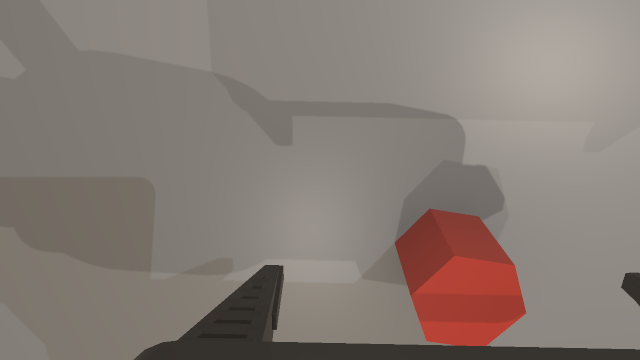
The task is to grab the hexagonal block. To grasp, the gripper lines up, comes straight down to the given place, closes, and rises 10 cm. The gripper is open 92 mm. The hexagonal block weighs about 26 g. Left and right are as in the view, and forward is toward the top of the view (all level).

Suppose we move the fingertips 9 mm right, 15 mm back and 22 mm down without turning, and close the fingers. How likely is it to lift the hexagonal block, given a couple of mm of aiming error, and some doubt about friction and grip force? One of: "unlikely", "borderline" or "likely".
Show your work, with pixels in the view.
Open fingertips: (317, 273) and (595, 279)
Their height above the table: 20 mm
Way in: clear.
The fingers overlap it by 12 mm from their tips.
Width at the pads: 34 mm
Once gripped, the pads press on it about 10° from head-on.
Weight: about 26 g
Center of mass: (454, 274), 3 mm horizontally from the middle of where it's gripped
The pads can hold that.
Answer: likely
